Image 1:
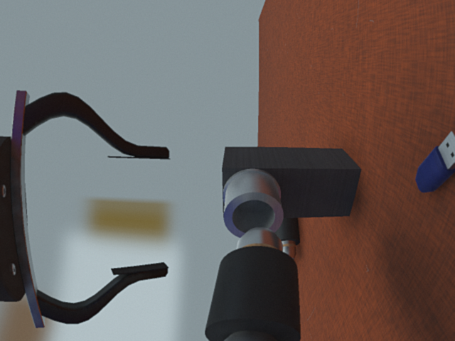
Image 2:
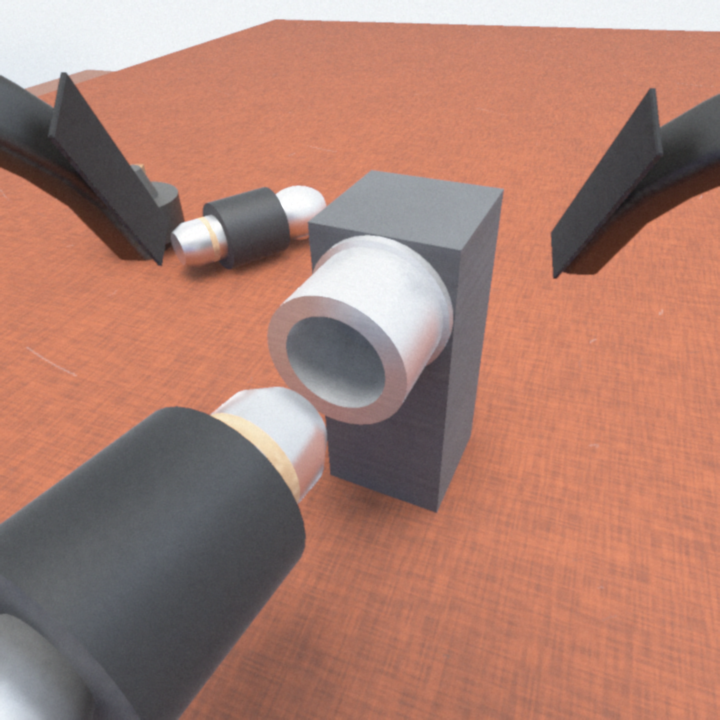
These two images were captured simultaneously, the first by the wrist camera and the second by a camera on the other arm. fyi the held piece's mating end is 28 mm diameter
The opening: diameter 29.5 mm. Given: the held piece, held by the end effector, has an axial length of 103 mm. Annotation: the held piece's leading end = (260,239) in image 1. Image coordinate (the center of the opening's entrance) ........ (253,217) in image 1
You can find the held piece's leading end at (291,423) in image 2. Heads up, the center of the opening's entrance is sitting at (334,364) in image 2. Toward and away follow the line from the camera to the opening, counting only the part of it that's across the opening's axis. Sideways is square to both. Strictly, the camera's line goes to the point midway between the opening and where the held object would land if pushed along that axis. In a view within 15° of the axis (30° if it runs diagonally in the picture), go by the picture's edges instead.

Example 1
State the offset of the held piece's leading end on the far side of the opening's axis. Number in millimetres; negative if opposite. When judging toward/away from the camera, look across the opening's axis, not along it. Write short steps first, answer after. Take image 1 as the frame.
Image 1: leading end at (260,239), opening at (253,217)
Image 2: leading end at (291,423), opening at (334,364)
Let g be the gap along the axis, d the offset away from image 1's camera, and s the offset to the right in image 1
s ≈ 3.4 mm
In image 1 it looks 13.8 mm out along the axis: 0.6 g + 0.8 d - 0.01 s = 13.8
In image 2 it looks 0.8 mm across the axis (right is positive): -0.78 d + 0.62 s = 0.8
Solving: g = 20.8 mm, d = 1.7 mm
So: 1.7

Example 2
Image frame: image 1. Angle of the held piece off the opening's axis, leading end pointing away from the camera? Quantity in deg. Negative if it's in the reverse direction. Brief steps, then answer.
Leading end at (260,239)
50 mm back along its center line: (255,308)
If it were straight, that would be at (265,306)
The difference has a component of 2.4 px away from the camera
At about 1.07 px/mm, that's 2.4 / 1.07 = 2.2 mm
Its tail end leans asin(2.2 / 50) = 3° that way, so its leading end points towards the camera
So: -3

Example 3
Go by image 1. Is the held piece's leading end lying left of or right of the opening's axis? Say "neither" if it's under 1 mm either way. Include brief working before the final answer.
Leading end at (260,239), opening at (253,217)
Gap along the axis ≈ 20.7 mm
Pushed straight in, it lands at (258,219)
Its miss has a component of 5.0 px right
Scale that way ≈ 1.45 px/mm
Offset = 5.0 / 1.45 = 3.4 mm
So: Right

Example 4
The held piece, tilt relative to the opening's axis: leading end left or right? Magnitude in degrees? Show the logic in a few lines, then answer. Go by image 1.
Leading end at (260,239)
50 mm back along its center line: (255,308)
If it were straight, that would be at (265,306)
The difference has a component of 10.8 px left
At about 2.07 px/mm, that's 10.8 / 2.07 = 5.2 mm
Its tail end leans asin(5.2 / 50) = 6° that way, so its leading end points right
So: 6 degrees right
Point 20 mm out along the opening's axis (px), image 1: (254,236)
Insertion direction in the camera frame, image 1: [0.04, -0.44, 0.90]
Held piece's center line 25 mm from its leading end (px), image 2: (223,489)
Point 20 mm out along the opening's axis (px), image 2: (295,412)
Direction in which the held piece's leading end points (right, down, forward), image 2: [0.48, -0.47, 0.74]
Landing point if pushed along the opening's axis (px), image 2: (330,373)

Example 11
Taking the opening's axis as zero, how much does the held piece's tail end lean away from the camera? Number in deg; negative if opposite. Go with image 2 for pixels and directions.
-3

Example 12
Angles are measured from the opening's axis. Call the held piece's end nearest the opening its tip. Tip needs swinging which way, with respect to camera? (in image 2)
Toward the camera.

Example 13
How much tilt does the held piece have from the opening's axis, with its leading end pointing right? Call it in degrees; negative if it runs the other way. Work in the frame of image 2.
6
